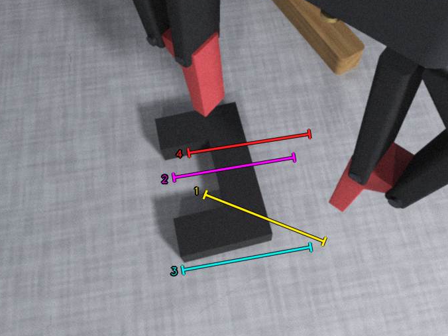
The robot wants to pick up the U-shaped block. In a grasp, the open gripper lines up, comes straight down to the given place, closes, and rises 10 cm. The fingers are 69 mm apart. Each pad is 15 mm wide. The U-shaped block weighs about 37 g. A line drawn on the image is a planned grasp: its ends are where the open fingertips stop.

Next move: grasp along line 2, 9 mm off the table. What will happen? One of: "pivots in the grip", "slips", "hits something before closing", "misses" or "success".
success
